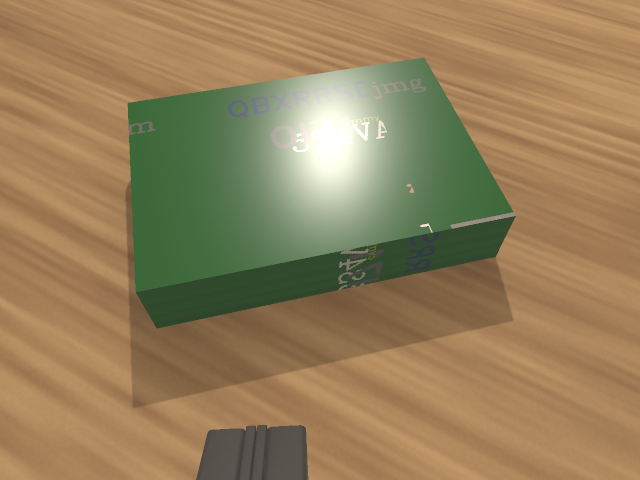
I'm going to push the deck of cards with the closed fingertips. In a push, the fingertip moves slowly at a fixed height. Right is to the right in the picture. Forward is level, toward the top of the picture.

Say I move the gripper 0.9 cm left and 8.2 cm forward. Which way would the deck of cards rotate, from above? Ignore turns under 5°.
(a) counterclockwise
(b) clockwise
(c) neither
b
